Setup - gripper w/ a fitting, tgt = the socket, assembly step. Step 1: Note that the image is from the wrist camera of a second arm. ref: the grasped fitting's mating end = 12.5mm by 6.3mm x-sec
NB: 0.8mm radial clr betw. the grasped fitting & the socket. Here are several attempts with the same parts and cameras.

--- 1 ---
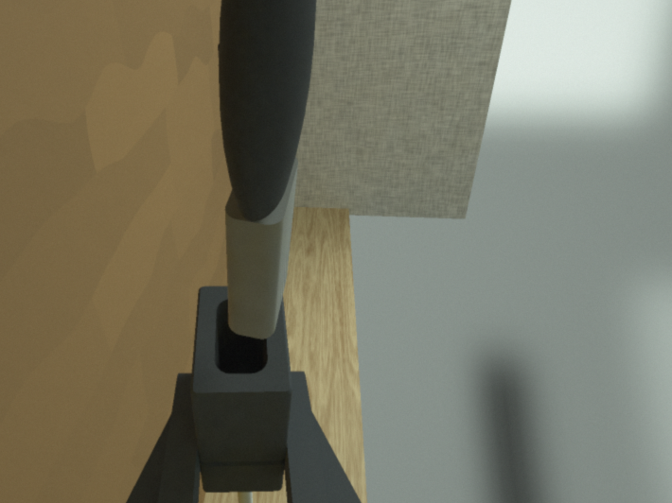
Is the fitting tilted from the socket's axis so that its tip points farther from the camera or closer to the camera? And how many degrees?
5° farther
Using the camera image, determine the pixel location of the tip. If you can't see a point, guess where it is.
x=259, y=300

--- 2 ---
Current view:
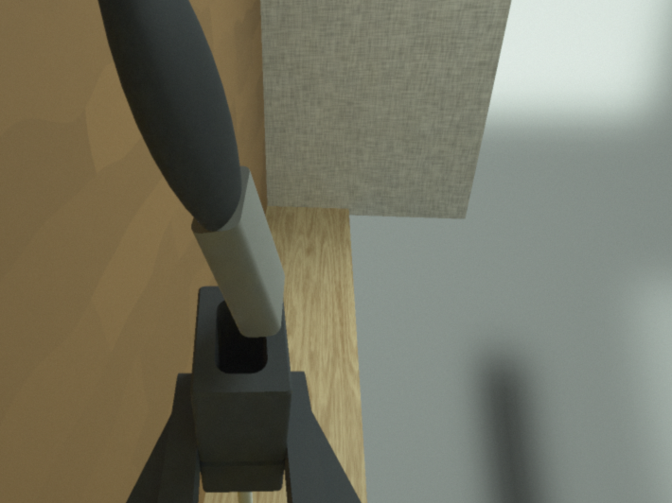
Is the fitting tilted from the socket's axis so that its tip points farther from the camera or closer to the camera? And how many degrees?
2° farther
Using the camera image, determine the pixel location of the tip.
x=263, y=303

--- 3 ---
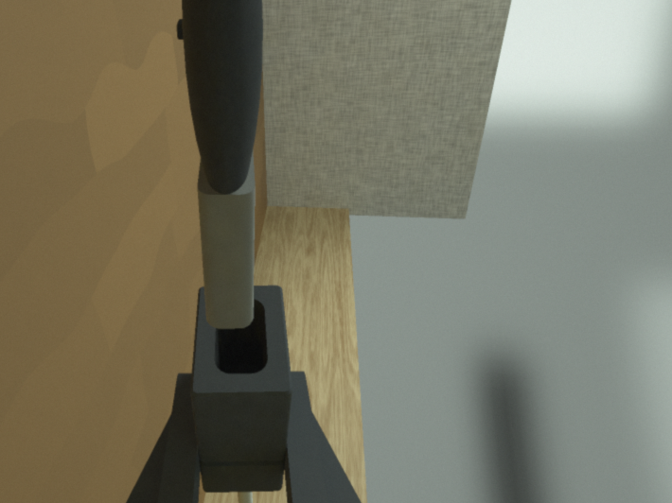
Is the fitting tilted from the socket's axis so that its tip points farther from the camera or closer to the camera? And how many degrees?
2° closer
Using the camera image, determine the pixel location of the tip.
x=230, y=295

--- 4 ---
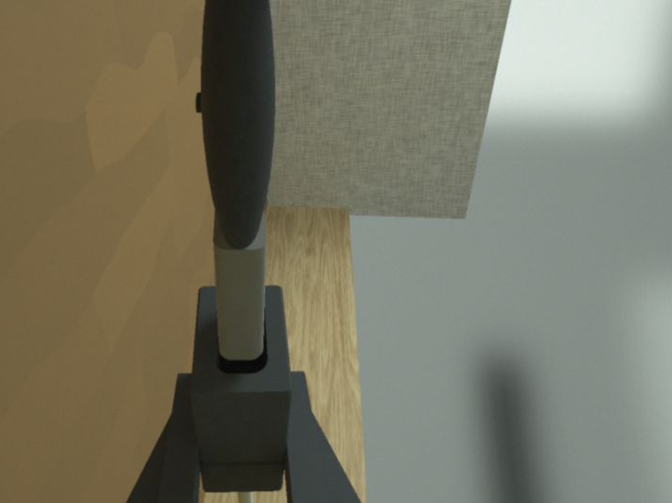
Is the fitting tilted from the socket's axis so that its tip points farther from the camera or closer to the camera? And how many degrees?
0°
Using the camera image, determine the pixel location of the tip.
x=240, y=325

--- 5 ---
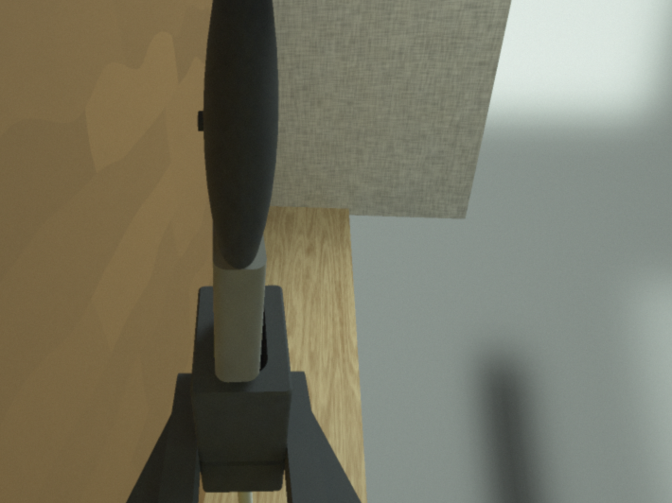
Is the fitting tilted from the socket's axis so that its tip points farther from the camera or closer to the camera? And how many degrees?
2° closer
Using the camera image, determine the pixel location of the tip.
x=235, y=346

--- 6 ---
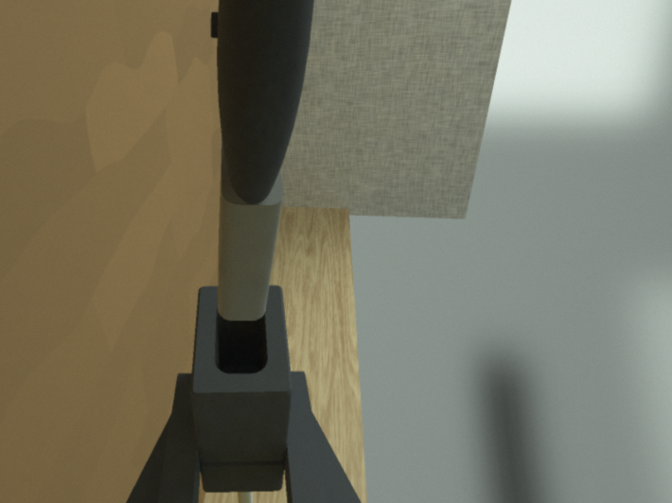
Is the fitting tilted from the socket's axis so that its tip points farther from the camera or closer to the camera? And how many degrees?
7° farther
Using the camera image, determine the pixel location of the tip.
x=240, y=283

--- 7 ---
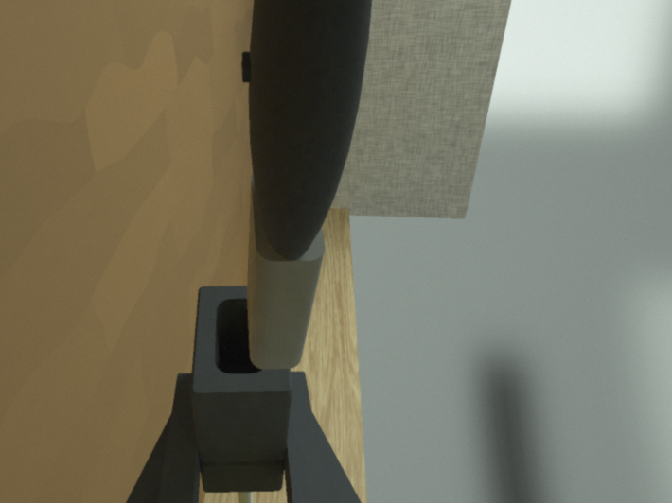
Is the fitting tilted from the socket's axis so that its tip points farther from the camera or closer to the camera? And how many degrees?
8° farther
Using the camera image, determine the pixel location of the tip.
x=272, y=324

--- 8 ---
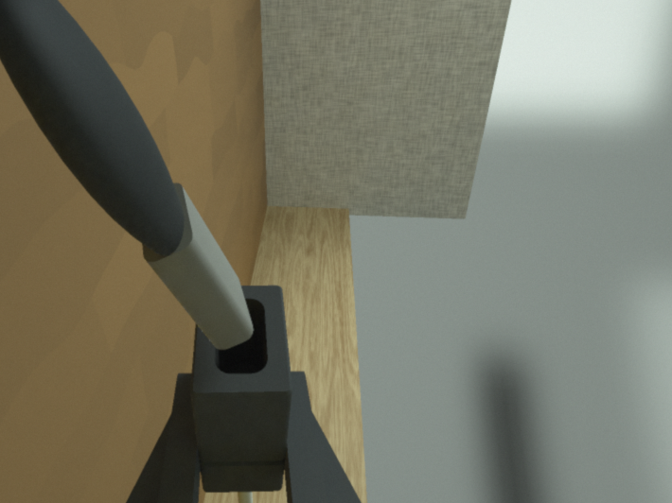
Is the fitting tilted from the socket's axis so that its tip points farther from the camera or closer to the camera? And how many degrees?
6° farther
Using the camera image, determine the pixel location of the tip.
x=227, y=311
